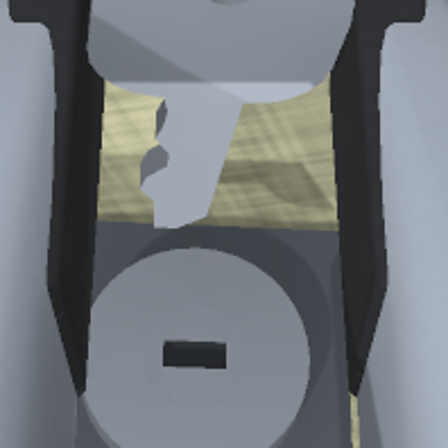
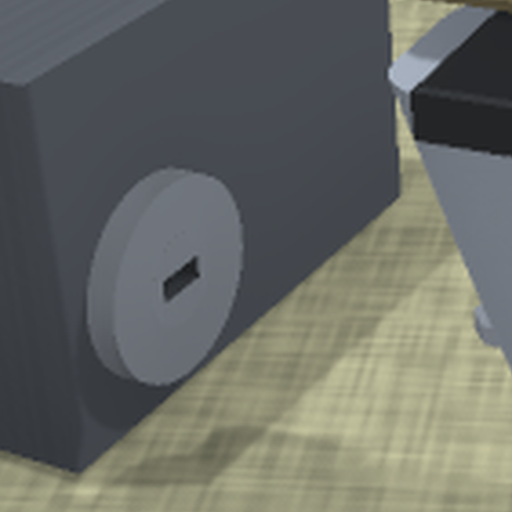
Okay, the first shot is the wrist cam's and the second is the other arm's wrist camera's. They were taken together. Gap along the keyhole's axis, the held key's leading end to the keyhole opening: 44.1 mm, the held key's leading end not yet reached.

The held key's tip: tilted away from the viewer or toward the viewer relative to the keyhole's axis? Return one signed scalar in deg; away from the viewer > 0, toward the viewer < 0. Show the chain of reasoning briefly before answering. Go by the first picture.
If it were straight, the held key would be seen about 27° from end-on
It's seen about 27° from end-on
Its back end leans 27 - 27 = 0°
So: 0

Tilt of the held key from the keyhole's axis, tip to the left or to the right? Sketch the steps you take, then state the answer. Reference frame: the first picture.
Tip at (164, 214)
30 mm back along its center line: (209, 43)
If it were straight, that would be at (175, 39)
The difference has a component of 34.4 px to the right
At about 12.87 px/mm, that's 34.4 / 12.87 = 2.7 mm
Its back end leans asin(2.7 / 30) = 5° that way, so its tip points to the left
So: left

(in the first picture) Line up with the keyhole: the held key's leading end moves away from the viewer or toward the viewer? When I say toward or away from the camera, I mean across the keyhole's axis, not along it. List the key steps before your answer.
The first picture: tip at (164, 214), keyhole at (194, 354)
The second picture: tip at (478, 315), keyhole at (181, 279)
Let g be the gap along the axis, d the offset away from the first picture's camera, and s the offset to the right in the first picture
s ≈ -4.8 mm
In the first picture it looks 12.6 mm out along the axis: 0.35 g + 0.94 d + 0.04 s = 12.6
In the second picture it looks 38.2 mm out along the axis: 0.84 g + 0.3 d - 0.46 s = 38.2
Solving: g = 43.8 mm, d = -2.7 mm
So: away

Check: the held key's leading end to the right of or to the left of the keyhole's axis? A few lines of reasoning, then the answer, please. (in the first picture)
Tip at (164, 214), keyhole at (194, 354)
Gap along the axis ≈ 44.1 mm
Pushed straight in, it lands at (155, 372)
Its miss has a component of 37.3 px to the left
Scale that way ≈ 7.83 px/mm
Offset = 37.3 / 7.83 = 4.8 mm
So: left
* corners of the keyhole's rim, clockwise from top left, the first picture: (163, 340), (226, 342), (225, 369), (162, 366)
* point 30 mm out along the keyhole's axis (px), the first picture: (207, 254)
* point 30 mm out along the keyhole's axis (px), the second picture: (367, 326)
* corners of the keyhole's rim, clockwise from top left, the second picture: (162, 282), (196, 255), (199, 276), (164, 304)
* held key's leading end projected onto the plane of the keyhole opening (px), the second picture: (200, 247)
